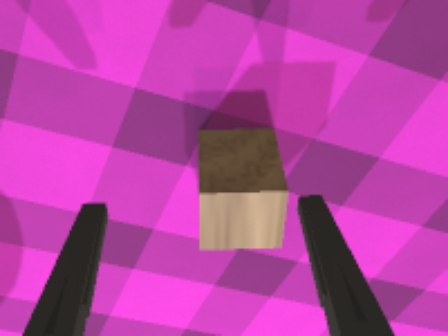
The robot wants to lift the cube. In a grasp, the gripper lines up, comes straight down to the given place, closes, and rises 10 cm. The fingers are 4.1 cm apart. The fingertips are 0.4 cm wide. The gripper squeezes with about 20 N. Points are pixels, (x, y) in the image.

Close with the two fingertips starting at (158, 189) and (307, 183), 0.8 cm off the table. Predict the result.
It's held firmly, and lifts cleanly.
